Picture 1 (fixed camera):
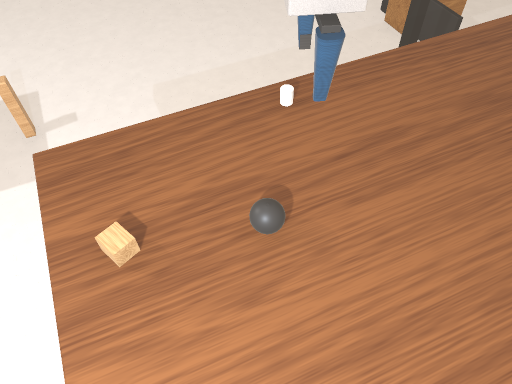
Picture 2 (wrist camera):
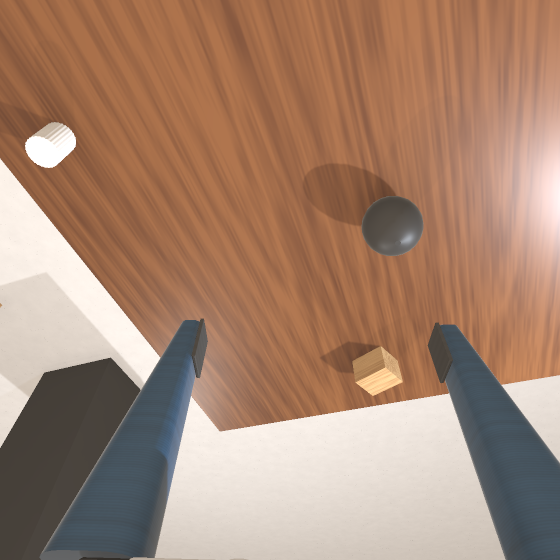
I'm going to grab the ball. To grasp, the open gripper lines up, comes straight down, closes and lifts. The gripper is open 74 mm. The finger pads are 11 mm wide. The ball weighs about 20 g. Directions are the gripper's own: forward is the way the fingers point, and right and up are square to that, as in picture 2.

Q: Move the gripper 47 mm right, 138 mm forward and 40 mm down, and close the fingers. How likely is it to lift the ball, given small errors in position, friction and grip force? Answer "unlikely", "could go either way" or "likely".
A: likely
